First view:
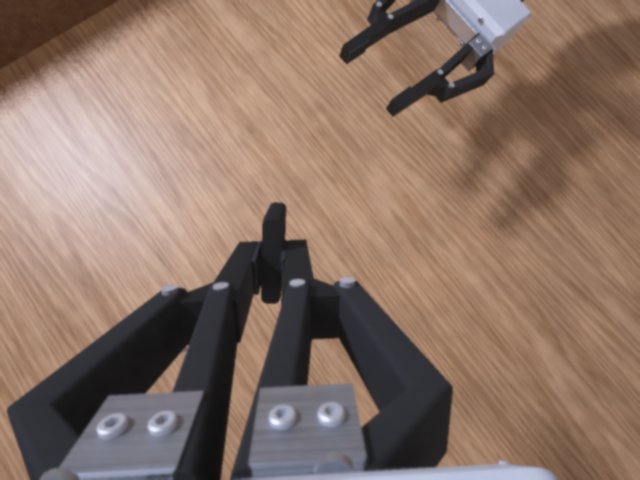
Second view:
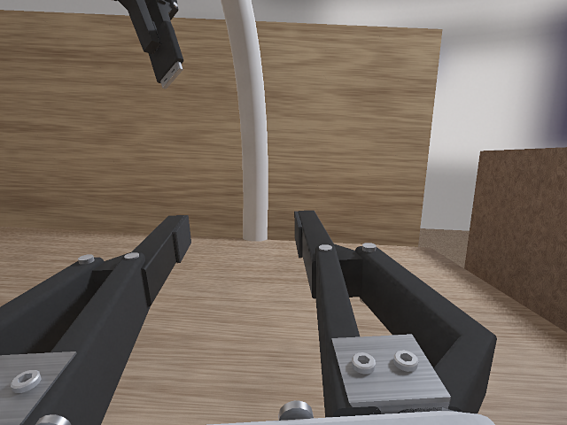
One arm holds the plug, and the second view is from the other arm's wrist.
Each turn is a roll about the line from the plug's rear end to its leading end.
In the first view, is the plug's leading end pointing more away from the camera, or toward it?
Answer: away
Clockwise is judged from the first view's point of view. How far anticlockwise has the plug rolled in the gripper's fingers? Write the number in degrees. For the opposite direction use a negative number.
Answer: -5
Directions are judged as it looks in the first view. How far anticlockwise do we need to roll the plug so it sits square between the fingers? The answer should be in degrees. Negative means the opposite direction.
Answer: 5
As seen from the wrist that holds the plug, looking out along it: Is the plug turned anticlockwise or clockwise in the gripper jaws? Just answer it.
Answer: clockwise
